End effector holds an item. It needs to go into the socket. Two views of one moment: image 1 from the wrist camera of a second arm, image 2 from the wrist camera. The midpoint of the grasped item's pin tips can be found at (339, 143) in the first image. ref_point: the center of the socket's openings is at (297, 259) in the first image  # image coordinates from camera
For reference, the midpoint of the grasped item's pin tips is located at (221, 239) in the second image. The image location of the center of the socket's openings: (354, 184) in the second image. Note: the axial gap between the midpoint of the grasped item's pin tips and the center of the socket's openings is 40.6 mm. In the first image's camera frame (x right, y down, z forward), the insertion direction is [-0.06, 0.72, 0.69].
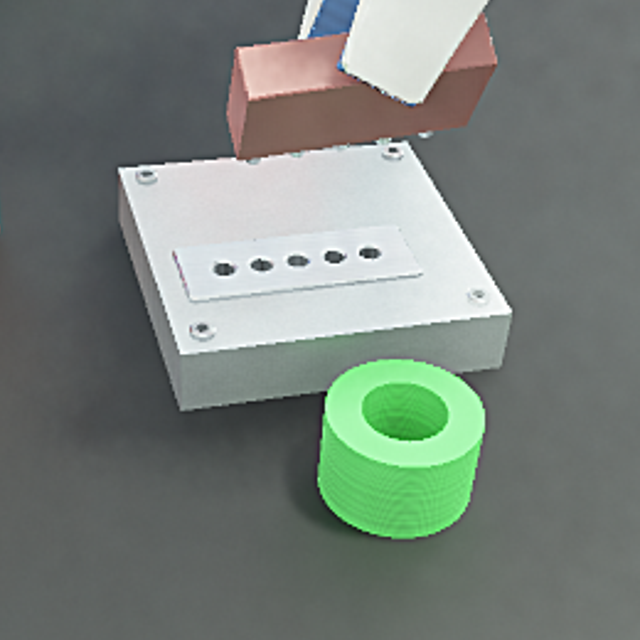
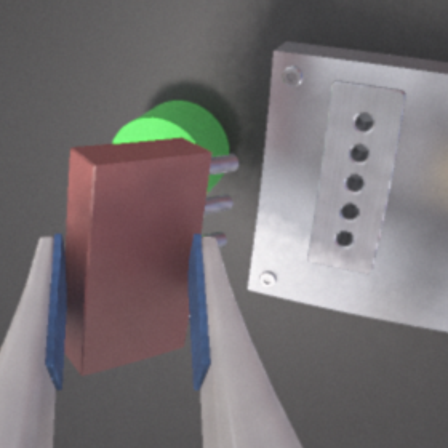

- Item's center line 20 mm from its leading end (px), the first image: (357, 89)
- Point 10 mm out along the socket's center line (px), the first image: (300, 219)
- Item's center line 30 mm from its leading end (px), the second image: (82, 268)
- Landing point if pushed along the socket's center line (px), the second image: (273, 166)
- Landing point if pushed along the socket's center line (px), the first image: (322, 321)
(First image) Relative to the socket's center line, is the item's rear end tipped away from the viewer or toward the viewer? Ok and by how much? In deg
Toward, 33 degrees
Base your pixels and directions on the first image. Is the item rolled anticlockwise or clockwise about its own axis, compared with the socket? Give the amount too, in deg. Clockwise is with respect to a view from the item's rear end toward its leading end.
0 degrees
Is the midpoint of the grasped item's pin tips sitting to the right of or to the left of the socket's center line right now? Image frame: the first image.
Right
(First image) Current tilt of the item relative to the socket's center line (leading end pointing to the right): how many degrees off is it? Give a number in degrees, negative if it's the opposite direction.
-5
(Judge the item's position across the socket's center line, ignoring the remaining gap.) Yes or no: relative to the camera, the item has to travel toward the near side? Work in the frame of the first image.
No
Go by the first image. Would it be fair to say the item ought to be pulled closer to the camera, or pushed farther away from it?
pushed
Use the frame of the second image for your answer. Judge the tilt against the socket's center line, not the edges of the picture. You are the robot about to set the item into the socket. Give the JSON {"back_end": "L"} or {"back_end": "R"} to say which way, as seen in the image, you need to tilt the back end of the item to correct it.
{"back_end": "R"}
